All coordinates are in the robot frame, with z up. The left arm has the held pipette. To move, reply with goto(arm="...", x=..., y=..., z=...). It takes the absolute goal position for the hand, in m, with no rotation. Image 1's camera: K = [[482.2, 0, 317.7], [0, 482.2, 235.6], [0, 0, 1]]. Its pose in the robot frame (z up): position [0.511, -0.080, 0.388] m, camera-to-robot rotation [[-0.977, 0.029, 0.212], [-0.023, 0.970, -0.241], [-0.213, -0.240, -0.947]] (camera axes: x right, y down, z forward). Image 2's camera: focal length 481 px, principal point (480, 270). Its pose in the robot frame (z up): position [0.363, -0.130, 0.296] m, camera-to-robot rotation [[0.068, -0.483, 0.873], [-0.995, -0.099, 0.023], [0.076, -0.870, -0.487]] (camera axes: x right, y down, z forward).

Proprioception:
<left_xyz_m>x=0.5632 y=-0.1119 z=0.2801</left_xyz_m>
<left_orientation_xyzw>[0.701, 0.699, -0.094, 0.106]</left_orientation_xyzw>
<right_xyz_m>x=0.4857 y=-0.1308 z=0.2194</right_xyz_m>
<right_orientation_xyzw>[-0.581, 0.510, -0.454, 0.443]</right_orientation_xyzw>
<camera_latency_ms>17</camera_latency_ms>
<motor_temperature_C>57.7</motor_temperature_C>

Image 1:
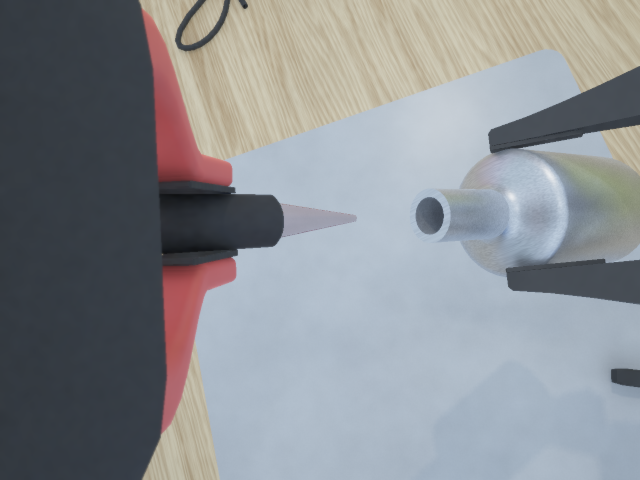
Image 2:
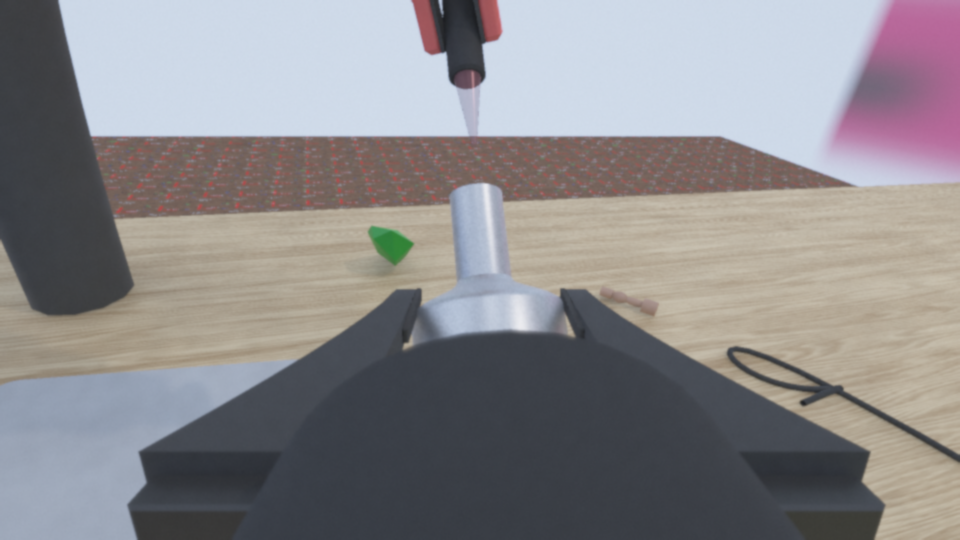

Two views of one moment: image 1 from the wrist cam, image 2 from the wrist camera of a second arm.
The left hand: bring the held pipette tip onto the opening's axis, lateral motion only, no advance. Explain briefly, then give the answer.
Now at x=0.5632 y=-0.1119 z=0.2801
Move by x=-0.0059 y=0.0016 z=0.0055
x: 0.5632 - 0.0059 = 0.5573
y: -0.1119 + 0.0016 = -0.1103
z: 0.2801 + 0.0055 = 0.2856
Answer: goto(arm="left", x=0.5573, y=-0.1103, z=0.2856)
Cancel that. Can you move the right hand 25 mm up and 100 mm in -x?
goto(arm="right", x=0.3857, y=-0.1308, z=0.2444)
